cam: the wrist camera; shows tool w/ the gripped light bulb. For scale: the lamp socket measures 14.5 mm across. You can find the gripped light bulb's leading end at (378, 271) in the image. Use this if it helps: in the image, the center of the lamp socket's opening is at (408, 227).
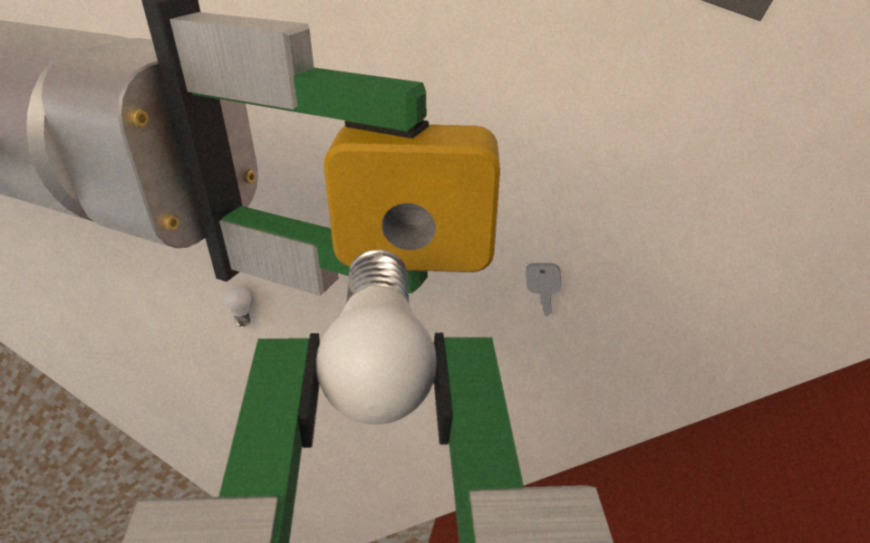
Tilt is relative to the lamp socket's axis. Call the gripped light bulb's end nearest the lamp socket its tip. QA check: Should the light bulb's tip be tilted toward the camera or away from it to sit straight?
The tip should be tilted 2° away from the camera.

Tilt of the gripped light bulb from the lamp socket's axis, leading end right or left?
Left
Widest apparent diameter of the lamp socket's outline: 54 px
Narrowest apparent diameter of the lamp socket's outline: 46 px
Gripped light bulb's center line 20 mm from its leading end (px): (377, 330)
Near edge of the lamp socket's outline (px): (414, 204)
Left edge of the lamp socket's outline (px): (382, 221)
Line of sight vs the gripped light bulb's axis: 38°
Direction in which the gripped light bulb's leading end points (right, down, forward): [-0.07, -0.62, 0.78]
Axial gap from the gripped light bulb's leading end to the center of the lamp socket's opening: 21.6 mm
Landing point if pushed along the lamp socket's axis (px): (389, 226)
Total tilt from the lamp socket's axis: 8°
